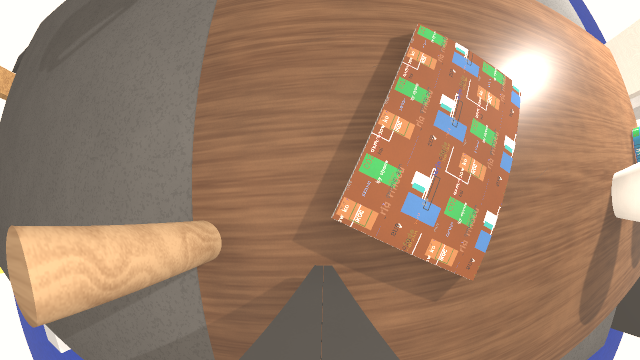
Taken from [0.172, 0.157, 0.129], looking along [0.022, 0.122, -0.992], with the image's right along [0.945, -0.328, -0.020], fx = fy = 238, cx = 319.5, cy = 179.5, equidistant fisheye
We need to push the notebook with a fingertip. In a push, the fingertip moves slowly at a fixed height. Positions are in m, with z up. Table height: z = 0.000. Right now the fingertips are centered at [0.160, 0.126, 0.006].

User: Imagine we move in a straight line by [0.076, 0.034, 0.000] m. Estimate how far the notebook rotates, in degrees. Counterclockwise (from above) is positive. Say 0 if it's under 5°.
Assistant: 0
